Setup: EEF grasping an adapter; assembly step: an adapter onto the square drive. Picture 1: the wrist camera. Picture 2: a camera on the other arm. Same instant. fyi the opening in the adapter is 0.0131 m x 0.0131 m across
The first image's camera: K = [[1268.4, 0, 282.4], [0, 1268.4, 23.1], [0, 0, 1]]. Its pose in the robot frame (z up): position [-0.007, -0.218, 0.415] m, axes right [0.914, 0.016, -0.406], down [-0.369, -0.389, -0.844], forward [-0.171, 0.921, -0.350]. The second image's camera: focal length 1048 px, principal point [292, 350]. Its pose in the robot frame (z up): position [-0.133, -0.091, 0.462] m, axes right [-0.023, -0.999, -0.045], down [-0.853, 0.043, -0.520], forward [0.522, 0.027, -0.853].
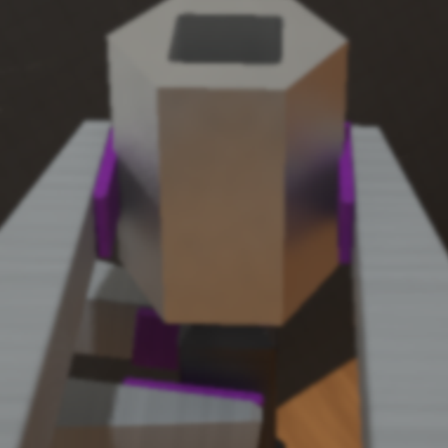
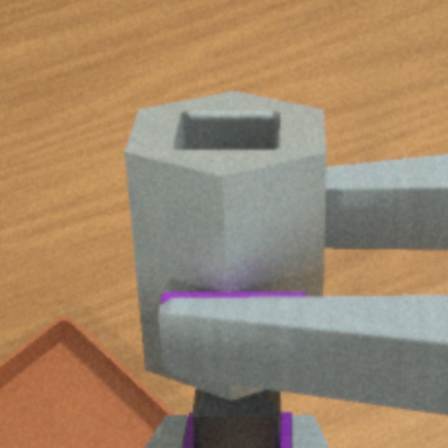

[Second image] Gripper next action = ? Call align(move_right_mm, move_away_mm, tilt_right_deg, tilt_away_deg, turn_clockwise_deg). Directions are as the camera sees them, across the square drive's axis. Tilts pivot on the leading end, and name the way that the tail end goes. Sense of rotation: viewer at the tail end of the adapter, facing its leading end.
align(0.0, 0.0, 0, 0, 0)
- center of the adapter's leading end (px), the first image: [229, 263]
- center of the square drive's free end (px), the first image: [229, 306]
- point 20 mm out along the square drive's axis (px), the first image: [228, 177]
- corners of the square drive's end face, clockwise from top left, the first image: [192, 280], [270, 282], [268, 333], [185, 331]
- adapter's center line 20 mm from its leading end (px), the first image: [228, 130]
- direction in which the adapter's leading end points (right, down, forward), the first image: [-0.01, 0.90, 0.44]
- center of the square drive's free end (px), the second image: [237, 382]
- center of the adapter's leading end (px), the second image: [236, 343]
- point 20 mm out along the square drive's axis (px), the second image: [233, 263]
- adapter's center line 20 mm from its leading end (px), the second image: [231, 218]
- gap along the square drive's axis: 6.8 mm
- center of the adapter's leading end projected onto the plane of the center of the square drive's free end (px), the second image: [237, 382]
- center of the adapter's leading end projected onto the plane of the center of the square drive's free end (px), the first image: [229, 306]
